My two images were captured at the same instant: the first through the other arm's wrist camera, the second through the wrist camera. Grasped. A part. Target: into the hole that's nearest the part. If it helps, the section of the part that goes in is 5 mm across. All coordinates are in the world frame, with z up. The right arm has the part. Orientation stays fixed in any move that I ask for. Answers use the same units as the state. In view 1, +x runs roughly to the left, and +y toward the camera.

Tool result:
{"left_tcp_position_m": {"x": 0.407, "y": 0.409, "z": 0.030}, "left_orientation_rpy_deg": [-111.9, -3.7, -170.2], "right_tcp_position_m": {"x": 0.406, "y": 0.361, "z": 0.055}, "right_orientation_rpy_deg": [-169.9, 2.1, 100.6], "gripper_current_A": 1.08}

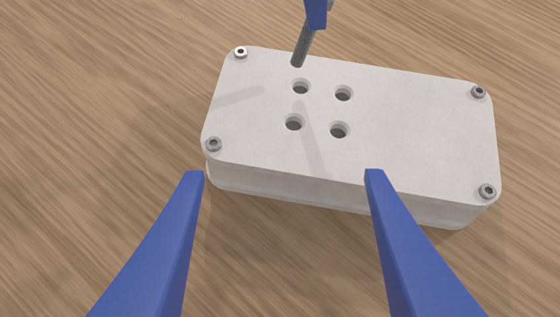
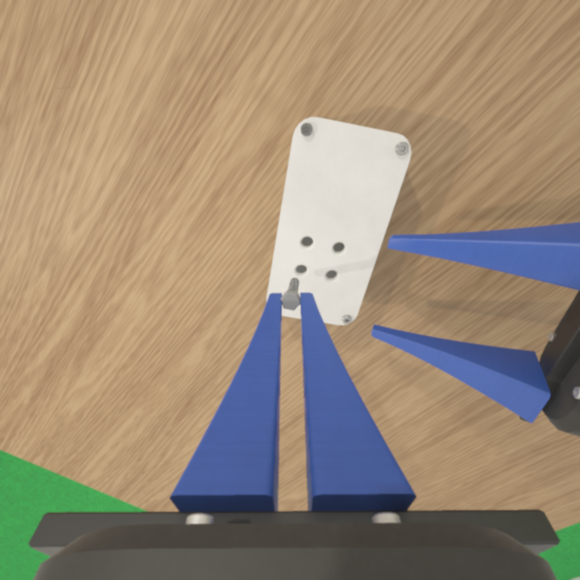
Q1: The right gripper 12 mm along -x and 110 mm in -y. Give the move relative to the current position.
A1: {"x": -0.012, "y": -0.110, "z": 0.000}

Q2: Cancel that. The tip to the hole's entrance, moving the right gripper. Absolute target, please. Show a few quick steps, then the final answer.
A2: Now at {"x": 0.406, "y": 0.361, "z": 0.055}
Move by {"x": -0.003, "y": 0.003, "z": -0.008}
x: 0.406 - 0.003 = 0.403
y: 0.361 + 0.003 = 0.364
z: 0.055 - 0.008 = 0.047
Answer: {"x": 0.403, "y": 0.364, "z": 0.047}
